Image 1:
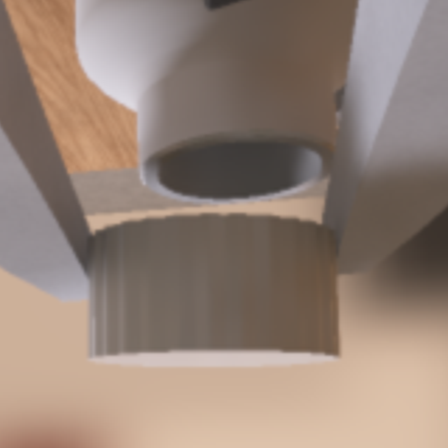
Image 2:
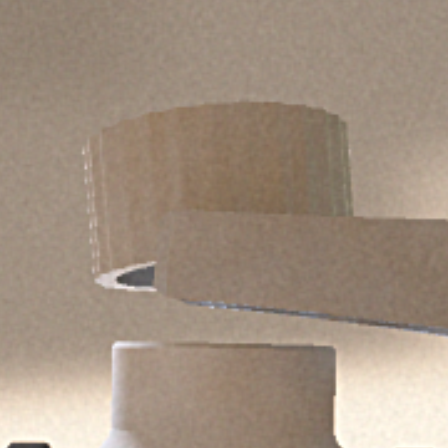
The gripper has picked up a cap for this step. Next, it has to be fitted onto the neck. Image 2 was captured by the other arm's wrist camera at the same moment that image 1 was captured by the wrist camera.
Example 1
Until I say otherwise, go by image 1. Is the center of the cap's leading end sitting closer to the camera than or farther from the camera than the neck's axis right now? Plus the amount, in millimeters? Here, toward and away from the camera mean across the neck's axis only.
0.0 mm
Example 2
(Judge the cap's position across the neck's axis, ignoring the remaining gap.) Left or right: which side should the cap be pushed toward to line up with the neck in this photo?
right
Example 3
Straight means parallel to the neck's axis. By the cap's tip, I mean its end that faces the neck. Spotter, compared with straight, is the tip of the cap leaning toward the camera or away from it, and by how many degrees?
Toward the camera, 5.6°
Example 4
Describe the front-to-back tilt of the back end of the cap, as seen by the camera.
Leaning away from the camera
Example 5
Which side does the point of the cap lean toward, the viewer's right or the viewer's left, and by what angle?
The viewer's right, 2.8°
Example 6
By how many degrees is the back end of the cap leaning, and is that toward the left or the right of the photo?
2.8°, toward the left.
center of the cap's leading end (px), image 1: (210, 238)
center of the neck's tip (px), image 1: (239, 172)
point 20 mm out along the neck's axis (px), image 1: (248, 294)
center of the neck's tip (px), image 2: (224, 344)
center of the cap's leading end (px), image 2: (225, 272)
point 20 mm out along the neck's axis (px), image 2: (226, 202)
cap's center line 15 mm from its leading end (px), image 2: (217, 169)
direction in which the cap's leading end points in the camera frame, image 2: [0.08, 1.00, 0.04]
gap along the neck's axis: 10.6 mm
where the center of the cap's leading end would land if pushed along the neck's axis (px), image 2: (224, 345)
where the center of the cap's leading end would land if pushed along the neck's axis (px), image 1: (206, 175)
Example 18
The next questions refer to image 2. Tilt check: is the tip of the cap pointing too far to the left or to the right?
right
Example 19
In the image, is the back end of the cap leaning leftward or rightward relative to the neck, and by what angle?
Leftward, 5.6°
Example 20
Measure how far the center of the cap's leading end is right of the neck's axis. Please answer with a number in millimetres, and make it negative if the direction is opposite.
0.1
